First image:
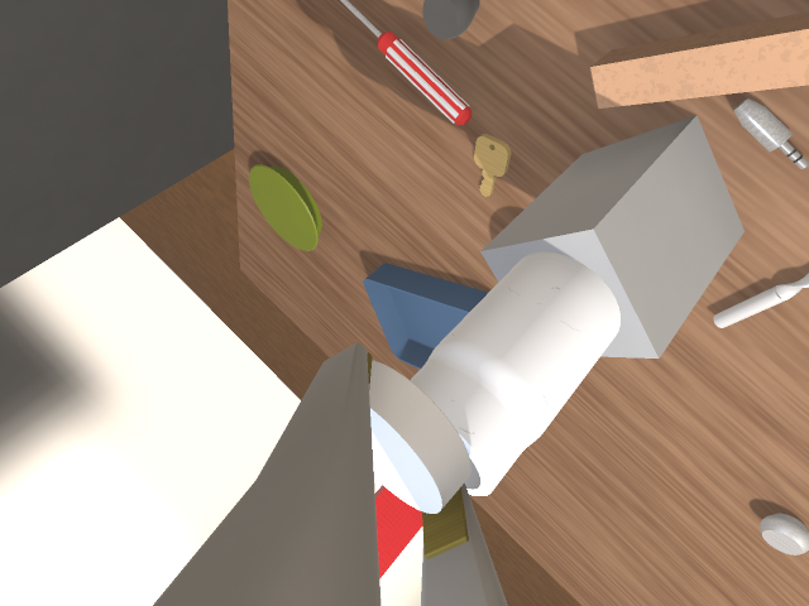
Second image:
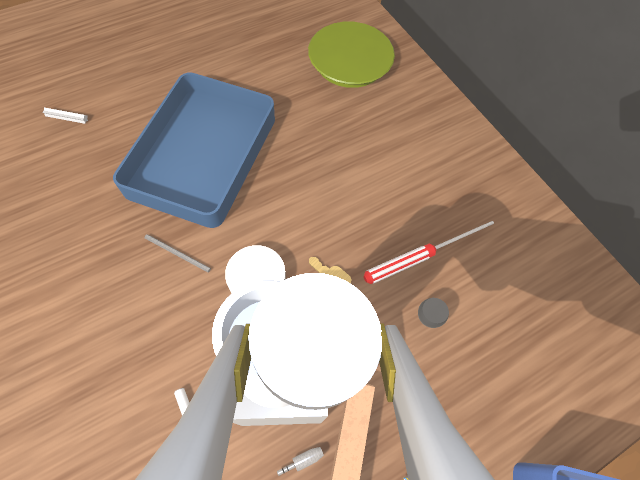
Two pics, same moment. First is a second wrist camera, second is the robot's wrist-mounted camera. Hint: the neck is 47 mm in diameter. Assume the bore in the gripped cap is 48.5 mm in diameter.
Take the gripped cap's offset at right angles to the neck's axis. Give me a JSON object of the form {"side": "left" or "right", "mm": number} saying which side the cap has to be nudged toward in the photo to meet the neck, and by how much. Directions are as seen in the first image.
{"side": "right", "mm": 13.3}
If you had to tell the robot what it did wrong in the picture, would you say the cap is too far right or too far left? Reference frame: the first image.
I'd say it's too far left.
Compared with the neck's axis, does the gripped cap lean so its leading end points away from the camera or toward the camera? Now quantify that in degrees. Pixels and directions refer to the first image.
Away, 1°
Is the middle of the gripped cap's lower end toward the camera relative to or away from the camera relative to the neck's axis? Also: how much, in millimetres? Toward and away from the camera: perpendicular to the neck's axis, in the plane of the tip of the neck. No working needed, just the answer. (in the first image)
Toward, 16.8 mm
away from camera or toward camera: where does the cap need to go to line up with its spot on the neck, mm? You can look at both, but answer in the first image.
away from camera, 16.8 mm
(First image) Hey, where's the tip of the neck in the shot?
(435,449)
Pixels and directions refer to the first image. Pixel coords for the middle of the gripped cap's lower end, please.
(407,421)
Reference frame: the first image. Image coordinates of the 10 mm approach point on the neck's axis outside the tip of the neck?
(417,470)
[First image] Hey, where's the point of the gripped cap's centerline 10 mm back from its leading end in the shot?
(387,442)
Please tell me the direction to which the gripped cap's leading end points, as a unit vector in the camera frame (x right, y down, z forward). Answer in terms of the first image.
[0.67, -0.58, 0.47]
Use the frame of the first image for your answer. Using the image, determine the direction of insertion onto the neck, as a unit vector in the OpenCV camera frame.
[0.65, -0.60, 0.46]
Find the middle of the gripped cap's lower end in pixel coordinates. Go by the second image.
(313,343)
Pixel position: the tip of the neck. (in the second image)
(266,330)
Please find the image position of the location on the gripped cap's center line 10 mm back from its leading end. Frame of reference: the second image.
(315,338)
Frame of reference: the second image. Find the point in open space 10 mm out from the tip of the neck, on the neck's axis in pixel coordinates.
(264,324)
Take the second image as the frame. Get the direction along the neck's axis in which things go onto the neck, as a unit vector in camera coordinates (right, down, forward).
[-0.03, 0.43, 0.90]
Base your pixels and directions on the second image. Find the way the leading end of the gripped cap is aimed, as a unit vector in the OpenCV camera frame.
[-0.07, 0.42, 0.90]
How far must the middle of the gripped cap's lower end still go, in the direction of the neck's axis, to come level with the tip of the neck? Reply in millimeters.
5.3 mm
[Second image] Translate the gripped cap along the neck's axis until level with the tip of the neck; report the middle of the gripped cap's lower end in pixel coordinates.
(313,345)
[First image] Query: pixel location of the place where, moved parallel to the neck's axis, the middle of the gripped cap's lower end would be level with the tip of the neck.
(418,409)
